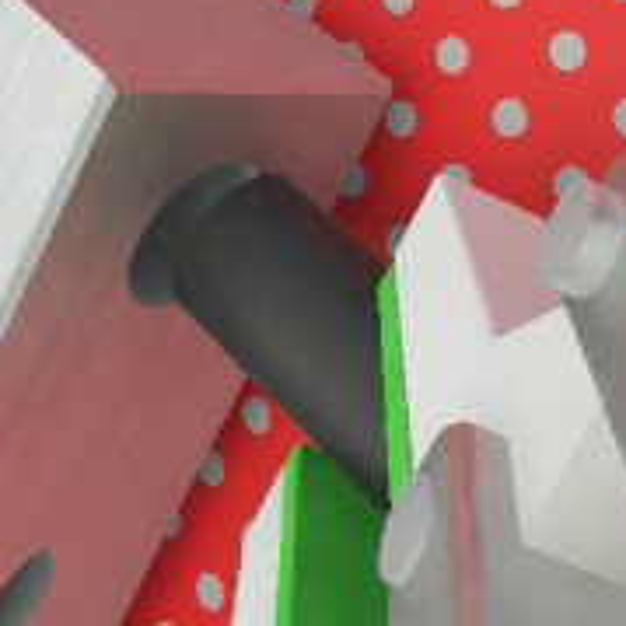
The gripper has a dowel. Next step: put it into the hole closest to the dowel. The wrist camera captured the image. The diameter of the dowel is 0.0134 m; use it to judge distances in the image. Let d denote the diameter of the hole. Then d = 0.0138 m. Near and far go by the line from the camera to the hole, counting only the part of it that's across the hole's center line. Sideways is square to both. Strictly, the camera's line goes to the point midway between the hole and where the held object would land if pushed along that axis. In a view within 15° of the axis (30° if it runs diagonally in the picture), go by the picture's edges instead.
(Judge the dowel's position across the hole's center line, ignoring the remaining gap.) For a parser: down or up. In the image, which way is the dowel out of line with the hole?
up
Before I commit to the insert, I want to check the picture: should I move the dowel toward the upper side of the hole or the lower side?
Move it toward the lower side in the picture.
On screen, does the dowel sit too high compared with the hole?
Yes
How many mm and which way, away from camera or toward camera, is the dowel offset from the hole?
3 mm away from the camera.
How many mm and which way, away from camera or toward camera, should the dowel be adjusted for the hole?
3 mm toward the camera.
